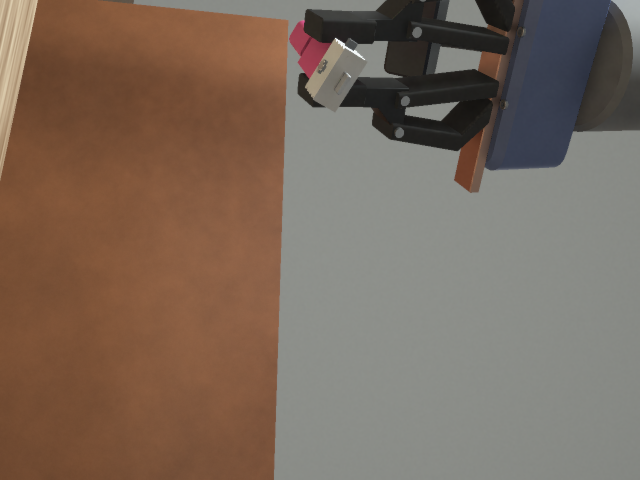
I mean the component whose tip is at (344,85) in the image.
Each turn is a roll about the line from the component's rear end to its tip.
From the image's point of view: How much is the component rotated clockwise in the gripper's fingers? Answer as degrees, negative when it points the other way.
26

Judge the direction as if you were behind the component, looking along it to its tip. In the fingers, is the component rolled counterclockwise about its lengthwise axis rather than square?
yes

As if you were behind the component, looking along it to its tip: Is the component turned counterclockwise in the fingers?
yes
